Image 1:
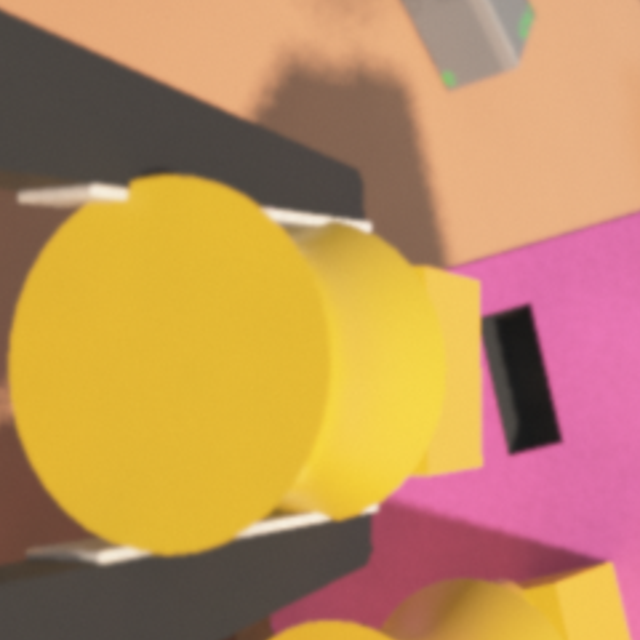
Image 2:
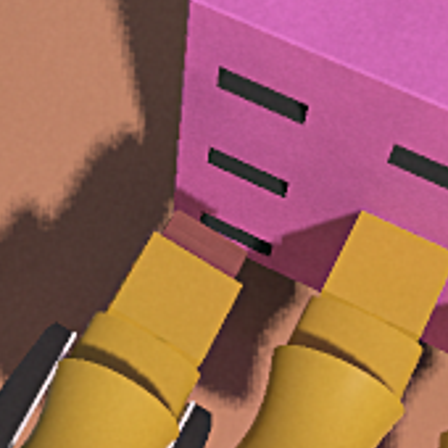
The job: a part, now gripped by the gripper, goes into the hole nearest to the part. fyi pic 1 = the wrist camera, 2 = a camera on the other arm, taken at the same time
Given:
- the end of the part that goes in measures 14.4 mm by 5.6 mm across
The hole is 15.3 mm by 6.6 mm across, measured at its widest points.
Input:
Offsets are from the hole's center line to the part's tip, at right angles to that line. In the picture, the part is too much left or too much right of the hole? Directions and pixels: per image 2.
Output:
Too much left
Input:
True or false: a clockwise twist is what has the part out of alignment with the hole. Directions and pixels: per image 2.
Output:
True
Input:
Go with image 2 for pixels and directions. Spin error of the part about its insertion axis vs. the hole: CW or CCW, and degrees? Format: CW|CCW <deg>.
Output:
CW 13
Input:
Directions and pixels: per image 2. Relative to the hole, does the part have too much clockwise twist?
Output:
Yes.
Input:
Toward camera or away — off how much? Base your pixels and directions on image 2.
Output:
2 mm away from the camera.
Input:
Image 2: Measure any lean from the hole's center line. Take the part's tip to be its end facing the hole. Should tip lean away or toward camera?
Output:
toward
